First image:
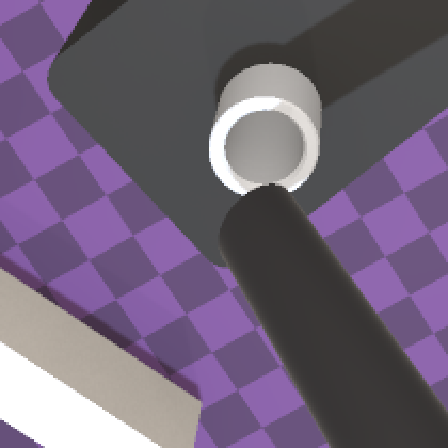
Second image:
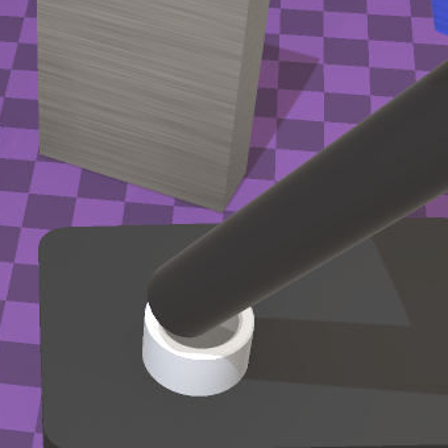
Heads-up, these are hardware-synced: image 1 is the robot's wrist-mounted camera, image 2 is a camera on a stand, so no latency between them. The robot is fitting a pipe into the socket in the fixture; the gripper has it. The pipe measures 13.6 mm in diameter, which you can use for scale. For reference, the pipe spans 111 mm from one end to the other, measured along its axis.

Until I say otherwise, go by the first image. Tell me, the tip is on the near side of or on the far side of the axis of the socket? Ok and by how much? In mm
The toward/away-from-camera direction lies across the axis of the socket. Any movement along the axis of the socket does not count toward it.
far side, 6.1 mm

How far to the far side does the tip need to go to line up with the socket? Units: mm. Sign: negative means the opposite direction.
-6.1
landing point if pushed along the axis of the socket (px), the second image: [179, 336]
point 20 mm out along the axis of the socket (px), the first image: [249, 236]
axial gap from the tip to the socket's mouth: 9.9 mm
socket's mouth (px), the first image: [263, 149]
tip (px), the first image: [257, 224]
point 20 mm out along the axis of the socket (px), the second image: [208, 237]
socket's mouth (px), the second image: [199, 316]
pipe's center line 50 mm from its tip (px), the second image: [355, 187]
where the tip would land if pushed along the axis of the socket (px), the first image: [263, 182]

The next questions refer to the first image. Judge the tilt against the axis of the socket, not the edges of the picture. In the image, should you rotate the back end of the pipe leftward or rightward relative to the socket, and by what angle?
Leftward, 31°

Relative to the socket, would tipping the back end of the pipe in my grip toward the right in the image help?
No
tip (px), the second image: [183, 299]

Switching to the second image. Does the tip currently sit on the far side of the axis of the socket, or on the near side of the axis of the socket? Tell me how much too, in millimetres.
near side, 5.3 mm

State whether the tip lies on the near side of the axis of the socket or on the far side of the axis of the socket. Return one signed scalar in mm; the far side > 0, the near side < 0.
-5.3
